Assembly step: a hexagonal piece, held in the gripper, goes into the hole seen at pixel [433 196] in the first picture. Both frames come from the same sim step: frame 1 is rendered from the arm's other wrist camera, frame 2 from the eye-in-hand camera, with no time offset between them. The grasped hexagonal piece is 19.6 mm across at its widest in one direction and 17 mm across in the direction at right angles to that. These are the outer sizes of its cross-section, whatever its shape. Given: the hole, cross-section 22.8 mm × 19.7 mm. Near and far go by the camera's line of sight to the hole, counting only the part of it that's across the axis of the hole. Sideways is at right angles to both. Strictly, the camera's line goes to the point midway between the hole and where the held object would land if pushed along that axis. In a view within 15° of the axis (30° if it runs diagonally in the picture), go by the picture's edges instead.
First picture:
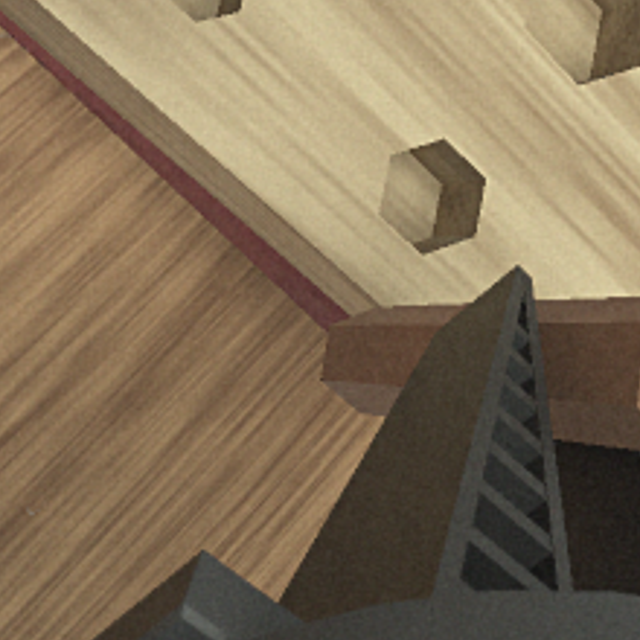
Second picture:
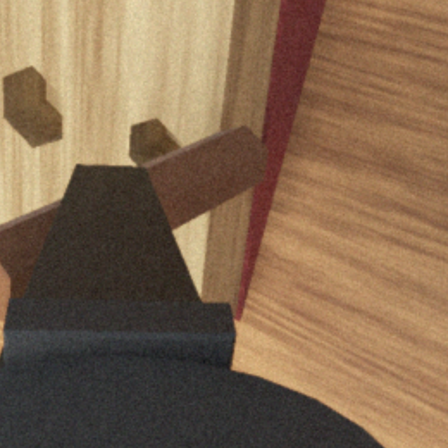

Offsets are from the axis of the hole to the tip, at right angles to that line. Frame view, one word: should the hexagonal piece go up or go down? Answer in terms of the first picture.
up
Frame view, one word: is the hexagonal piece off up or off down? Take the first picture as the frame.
down
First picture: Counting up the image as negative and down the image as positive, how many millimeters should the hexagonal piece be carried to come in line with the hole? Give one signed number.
-31.1 mm
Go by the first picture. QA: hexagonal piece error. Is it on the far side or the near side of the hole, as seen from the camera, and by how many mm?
Near side, 11.4 mm
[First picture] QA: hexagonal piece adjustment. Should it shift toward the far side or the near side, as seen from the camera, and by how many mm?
Far side, 11.4 mm
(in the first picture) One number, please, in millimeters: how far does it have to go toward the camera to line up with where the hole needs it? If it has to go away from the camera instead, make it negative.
-11.4 mm
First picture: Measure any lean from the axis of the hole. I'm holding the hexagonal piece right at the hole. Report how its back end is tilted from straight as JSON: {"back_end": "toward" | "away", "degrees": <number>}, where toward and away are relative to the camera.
{"back_end": "away", "degrees": 6}
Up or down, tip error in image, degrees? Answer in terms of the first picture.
Down 4°
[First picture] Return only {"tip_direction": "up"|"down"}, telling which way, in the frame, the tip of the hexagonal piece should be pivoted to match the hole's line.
{"tip_direction": "up"}
